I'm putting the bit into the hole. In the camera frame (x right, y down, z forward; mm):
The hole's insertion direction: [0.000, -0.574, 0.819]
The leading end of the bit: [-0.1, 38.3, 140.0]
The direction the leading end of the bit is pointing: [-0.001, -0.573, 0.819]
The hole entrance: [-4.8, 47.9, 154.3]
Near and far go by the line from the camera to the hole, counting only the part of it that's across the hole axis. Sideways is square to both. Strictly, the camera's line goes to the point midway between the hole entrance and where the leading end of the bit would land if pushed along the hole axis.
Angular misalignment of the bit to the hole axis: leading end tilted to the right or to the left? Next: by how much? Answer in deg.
0°

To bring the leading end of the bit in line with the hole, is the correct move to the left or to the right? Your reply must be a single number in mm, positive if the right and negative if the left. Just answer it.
-4

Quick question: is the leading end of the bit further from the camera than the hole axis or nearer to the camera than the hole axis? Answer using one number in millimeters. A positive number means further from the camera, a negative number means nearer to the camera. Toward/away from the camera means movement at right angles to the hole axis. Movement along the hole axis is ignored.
-16
